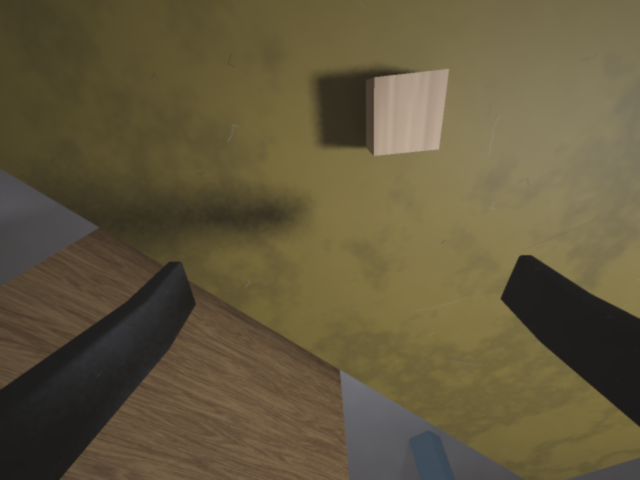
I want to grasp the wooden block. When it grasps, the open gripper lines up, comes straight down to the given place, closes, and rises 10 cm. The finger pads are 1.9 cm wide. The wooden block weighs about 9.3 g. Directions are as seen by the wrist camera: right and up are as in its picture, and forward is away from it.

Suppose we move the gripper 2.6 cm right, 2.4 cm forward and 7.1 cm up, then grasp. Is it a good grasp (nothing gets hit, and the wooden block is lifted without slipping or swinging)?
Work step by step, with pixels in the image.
Open fingertips: [276, 111] and [526, 107]
Their height above the table: 0.8 cm
Way in: clear.
The fingers overlap it by 1.1 cm from their tips.
Width at the pads: 2.8 cm
Once gripped, the pads press on it head-on.
Weight: about 9.3 g
Center of mass: [401, 114], 0.2 cm horizontally from the middle of where it's gripped
The pads can hold that.
Answer: Yes.
